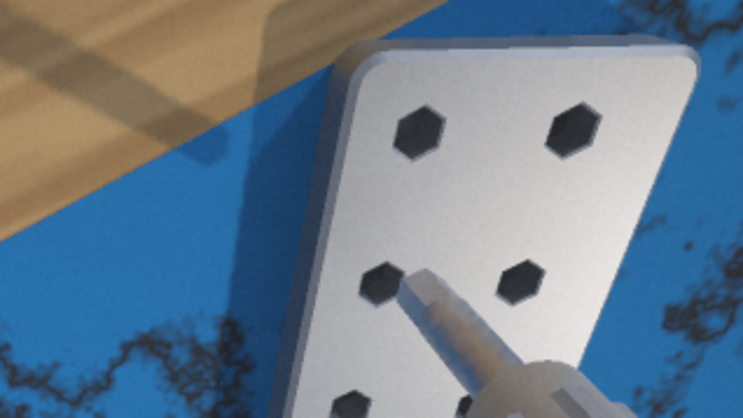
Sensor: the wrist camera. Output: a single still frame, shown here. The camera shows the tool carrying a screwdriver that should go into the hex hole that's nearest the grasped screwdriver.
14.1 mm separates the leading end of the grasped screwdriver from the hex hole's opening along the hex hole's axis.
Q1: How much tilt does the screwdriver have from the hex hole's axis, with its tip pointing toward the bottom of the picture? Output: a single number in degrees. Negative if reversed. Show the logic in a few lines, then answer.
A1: Tip at (418, 288)
30 mm back along its center line: (506, 390)
If it were straight, that would be at (504, 384)
The difference has a component of 7.0 px toward the bottom of the picture
At about 8.02 px/mm, that's 7.0 / 8.02 = 0.9 mm
Its back end leans asin(0.9 / 30) = 2° that way, so its tip points toward the top of the picture
=> -2
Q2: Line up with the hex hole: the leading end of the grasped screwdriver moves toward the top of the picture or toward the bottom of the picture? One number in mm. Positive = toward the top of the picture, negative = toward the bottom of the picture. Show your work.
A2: Tip at (418, 288), hex hole at (381, 285)
Gap along the axis ≈ 14.1 mm
Pushed straight in, it lands at (387, 254)
Its miss has a component of 31.5 px toward the top of the picture
Scale that way ≈ 6.35 px/mm
Offset = 31.5 / 6.35 = 5.0 mm
=> -5.0
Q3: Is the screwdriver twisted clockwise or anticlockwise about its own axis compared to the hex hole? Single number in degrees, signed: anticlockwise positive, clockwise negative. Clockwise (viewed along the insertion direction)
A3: -1
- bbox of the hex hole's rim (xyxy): [359, 264, 402, 305]
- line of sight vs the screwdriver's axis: 33°
